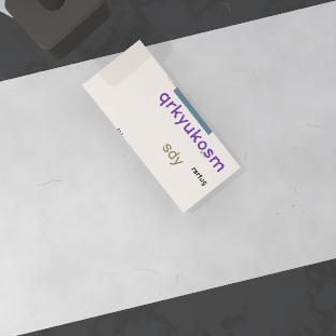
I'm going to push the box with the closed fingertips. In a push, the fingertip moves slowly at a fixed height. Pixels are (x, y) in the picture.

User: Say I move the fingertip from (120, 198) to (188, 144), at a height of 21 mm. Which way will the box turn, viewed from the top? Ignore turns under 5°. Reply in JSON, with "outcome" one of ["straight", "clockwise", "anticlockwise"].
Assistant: {"outcome": "anticlockwise"}
